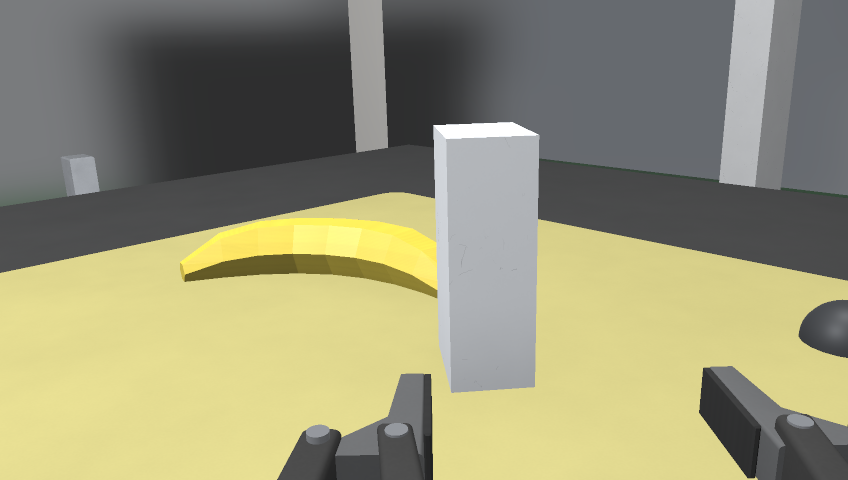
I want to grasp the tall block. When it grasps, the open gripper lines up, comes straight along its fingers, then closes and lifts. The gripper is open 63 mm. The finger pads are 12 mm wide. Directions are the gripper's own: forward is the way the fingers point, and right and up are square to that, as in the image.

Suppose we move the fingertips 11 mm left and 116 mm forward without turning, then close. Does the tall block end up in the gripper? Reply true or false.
true

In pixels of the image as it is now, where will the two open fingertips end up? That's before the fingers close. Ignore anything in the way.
[402, 254] and [560, 250]
